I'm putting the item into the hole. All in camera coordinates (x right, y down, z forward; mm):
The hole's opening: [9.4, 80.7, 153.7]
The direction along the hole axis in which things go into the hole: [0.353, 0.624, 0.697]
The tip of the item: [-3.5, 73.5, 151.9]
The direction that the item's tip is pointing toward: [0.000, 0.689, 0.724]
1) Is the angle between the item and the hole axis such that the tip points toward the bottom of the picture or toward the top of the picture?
down
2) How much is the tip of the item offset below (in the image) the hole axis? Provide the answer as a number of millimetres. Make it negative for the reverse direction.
-4
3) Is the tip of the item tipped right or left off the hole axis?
left
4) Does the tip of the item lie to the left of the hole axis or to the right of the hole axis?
left
